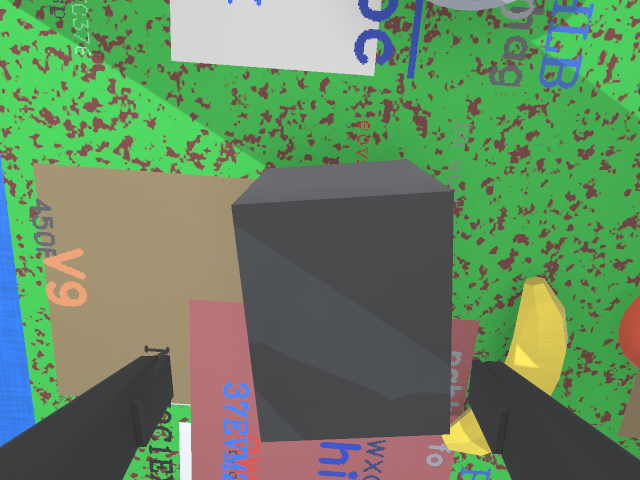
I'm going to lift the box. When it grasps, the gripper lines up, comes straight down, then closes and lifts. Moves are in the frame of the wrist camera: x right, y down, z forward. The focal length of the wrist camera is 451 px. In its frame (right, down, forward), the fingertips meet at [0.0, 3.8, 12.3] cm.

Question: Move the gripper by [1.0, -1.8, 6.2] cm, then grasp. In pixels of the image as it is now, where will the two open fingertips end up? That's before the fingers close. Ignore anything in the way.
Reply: [246, 286] and [444, 289]

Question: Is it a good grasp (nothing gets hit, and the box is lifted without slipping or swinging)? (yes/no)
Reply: yes

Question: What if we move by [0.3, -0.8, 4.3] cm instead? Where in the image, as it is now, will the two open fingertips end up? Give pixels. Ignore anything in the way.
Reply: [217, 318] and [437, 321]

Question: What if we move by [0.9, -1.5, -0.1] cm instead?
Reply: [203, 320] and [502, 324]

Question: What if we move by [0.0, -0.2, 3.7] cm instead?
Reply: [206, 339] and [434, 342]

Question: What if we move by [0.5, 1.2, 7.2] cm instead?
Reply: [238, 352] and [424, 354]

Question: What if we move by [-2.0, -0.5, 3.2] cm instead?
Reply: [144, 333] and [379, 336]

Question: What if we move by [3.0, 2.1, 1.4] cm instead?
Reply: [285, 429] and [554, 434]

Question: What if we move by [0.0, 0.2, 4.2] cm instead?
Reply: [210, 345] and [430, 349]
